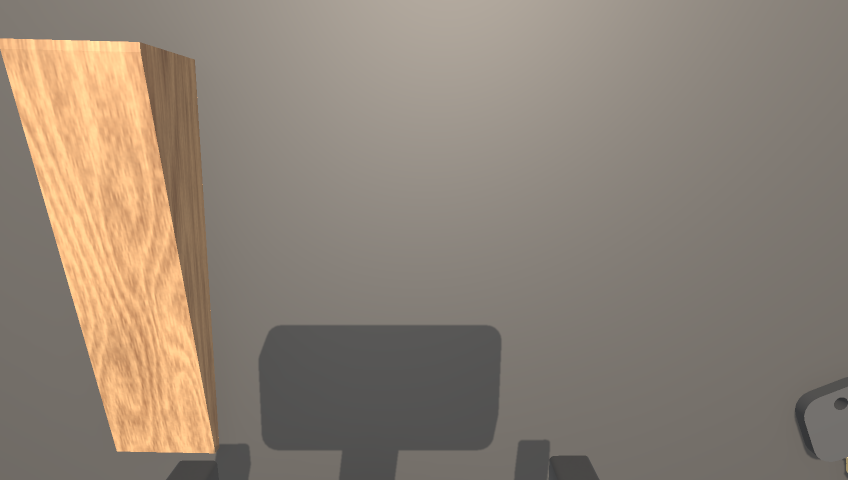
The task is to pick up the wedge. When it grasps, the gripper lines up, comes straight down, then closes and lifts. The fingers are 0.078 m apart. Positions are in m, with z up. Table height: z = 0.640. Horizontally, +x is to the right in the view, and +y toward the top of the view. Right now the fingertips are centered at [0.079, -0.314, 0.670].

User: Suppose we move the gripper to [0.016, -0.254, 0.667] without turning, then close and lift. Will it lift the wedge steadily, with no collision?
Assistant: No
